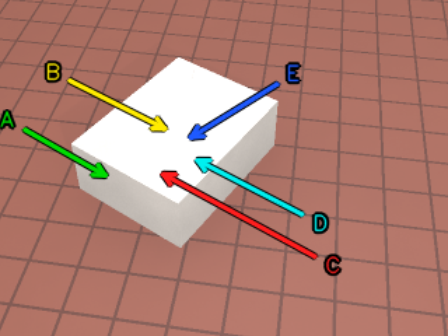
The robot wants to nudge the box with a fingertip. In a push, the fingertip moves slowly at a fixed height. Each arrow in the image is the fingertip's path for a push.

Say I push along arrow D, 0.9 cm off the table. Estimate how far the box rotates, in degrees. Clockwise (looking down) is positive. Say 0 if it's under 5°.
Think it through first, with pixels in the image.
The push goes from (301, 214) to (197, 160).
In the image, it goes mostly left.
The center of mass is at (179, 144). Projected to the push's height, it's at (179, 151).
The push's line passes through the center of mass.
Pushing left, through the center of mass, slides it with almost no turn.
Answer: 0
